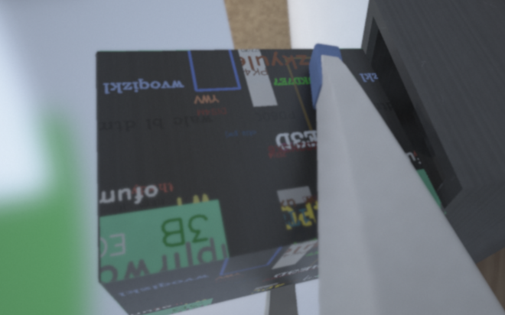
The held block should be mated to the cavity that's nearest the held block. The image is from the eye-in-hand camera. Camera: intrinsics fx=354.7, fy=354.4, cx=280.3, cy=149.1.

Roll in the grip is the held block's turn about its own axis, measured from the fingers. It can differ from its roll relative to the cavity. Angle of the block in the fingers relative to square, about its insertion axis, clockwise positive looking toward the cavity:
+12°
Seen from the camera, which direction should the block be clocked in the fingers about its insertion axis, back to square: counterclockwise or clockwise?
counterclockwise
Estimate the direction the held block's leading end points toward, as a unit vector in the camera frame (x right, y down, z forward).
[0.94, -0.10, 0.32]
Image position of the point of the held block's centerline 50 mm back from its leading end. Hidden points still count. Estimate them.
x=221, y=186
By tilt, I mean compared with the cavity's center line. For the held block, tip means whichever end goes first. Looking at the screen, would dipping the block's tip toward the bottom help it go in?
No
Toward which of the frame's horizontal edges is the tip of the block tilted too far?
Toward the bottom edge
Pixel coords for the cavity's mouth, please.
x=384, y=141
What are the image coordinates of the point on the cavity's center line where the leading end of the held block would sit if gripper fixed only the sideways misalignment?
x=352, y=146
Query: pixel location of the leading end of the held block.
x=359, y=167
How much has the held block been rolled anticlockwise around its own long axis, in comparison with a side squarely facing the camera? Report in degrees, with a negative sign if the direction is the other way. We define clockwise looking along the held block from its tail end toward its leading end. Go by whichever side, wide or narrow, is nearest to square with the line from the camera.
25
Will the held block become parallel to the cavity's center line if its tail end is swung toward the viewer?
No
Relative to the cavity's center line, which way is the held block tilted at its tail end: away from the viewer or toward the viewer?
Toward
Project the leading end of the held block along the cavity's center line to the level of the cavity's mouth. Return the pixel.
x=392, y=162
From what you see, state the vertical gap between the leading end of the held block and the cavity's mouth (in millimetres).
12.3 mm
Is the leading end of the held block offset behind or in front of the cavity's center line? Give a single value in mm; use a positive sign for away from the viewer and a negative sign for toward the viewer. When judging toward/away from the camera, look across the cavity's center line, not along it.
-4.4
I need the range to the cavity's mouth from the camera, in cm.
13.9 cm
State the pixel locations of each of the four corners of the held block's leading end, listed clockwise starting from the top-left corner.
x=363, y=48, x=447, y=213, x=355, y=269, x=310, y=143
